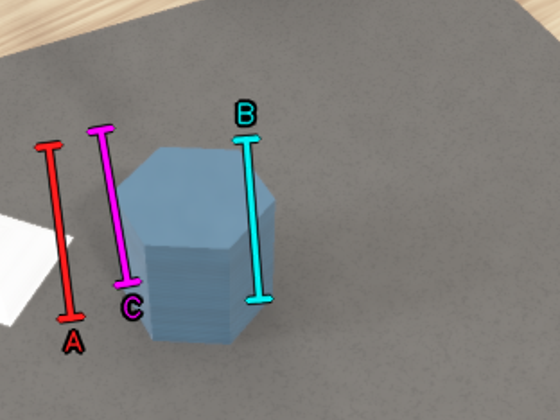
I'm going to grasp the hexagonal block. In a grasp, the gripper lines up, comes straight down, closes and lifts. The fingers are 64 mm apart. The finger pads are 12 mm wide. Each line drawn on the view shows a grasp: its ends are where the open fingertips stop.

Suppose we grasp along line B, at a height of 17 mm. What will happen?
A finger catches its edge, and pushes it aside.
